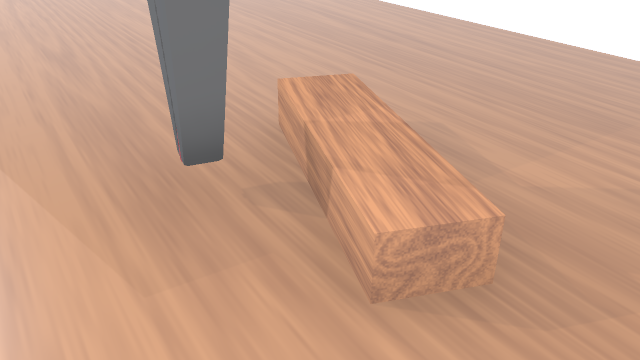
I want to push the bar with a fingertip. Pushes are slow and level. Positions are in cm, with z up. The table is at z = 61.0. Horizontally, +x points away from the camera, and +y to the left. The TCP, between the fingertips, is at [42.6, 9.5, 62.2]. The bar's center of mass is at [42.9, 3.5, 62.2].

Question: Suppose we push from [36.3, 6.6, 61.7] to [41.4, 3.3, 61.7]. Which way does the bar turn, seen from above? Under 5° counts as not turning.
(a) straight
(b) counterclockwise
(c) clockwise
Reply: b
